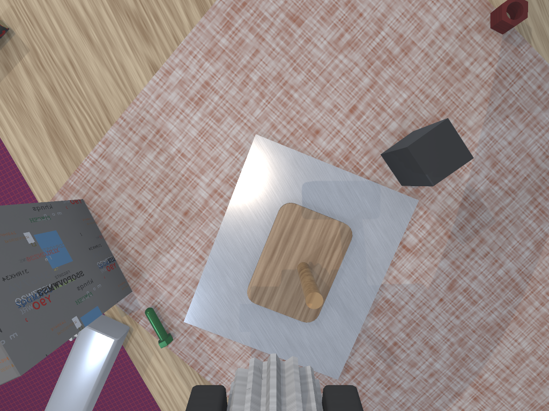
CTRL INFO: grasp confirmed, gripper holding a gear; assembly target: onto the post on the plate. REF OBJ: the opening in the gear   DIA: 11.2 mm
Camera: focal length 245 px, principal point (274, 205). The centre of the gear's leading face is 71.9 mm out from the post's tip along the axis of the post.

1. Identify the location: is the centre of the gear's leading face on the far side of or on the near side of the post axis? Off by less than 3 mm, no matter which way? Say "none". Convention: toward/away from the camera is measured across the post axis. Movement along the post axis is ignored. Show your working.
Leading end at (275, 386), post at (314, 300)
Gap along the axis ≈ 71.9 mm
Pushed straight on, it lands at (274, 286)
Its miss has a component of 21.2 px to the near side
Scale that way ≈ 1.62 px/mm
Offset = 21.2 / 1.62 = 13.1 mm
=> near side
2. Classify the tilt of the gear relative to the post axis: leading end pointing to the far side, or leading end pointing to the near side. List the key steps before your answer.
If it were straight, the gear would be seen about 42° from end-on
It's seen about 55° from end-on
Its back end leans 55 - 42 = 13° to the far side, so its leading end points to the near side
=> near side
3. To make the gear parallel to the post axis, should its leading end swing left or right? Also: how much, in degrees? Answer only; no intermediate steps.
3° left
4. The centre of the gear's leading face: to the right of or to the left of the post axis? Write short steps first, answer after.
Leading end at (275, 386), post at (314, 300)
Gap along the axis ≈ 71.9 mm
Pushed straight on, it lands at (274, 286)
Its miss has a component of 36.2 px left
Scale that way ≈ 1.69 px/mm
Offset = 36.2 / 1.69 = 21.4 mm
=> left
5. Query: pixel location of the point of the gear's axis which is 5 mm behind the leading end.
(275, 404)
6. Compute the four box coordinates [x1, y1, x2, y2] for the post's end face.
[305, 292, 323, 309]
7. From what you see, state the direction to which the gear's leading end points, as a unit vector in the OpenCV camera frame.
[0.00, -0.32, 0.95]
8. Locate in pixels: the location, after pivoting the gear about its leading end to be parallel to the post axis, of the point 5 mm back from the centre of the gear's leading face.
(275, 401)
